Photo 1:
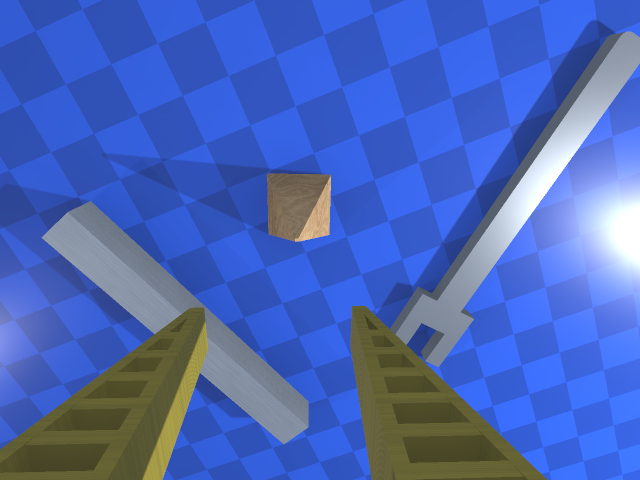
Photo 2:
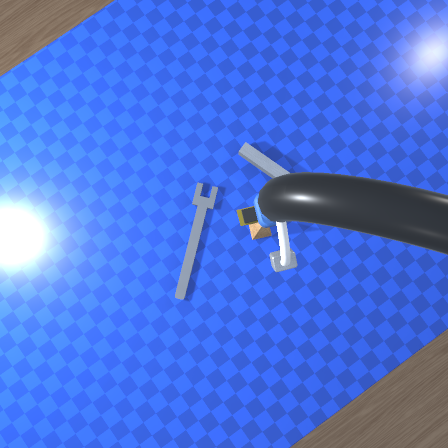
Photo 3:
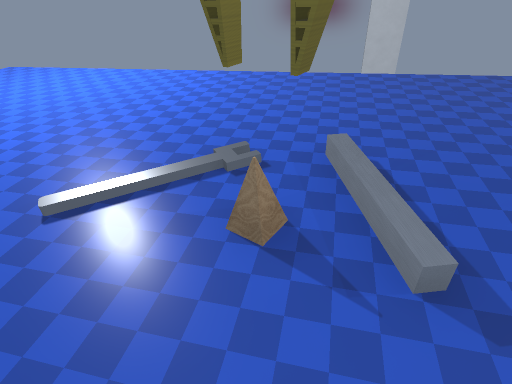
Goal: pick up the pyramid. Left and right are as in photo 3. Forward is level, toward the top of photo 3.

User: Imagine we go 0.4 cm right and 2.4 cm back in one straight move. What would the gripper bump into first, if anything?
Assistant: Nothing
